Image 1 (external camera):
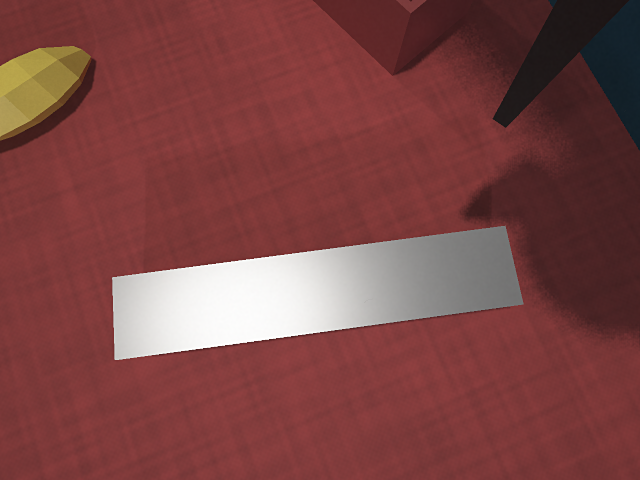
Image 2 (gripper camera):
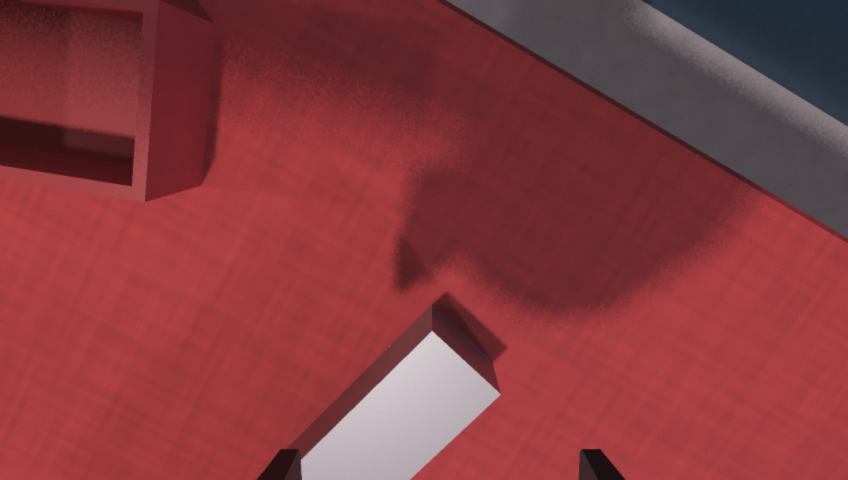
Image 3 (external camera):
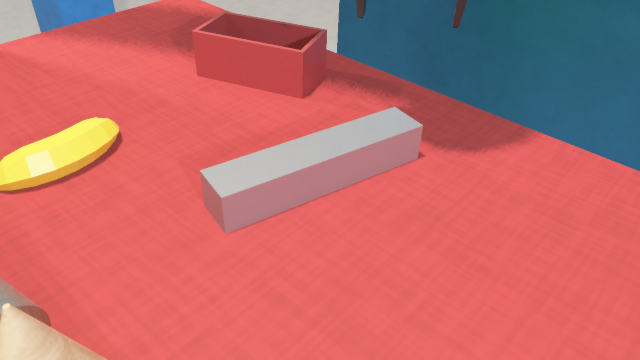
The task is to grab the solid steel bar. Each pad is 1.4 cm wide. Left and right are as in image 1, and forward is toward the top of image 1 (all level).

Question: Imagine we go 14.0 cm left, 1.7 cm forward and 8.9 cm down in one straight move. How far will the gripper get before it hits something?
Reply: About 13.3 cm
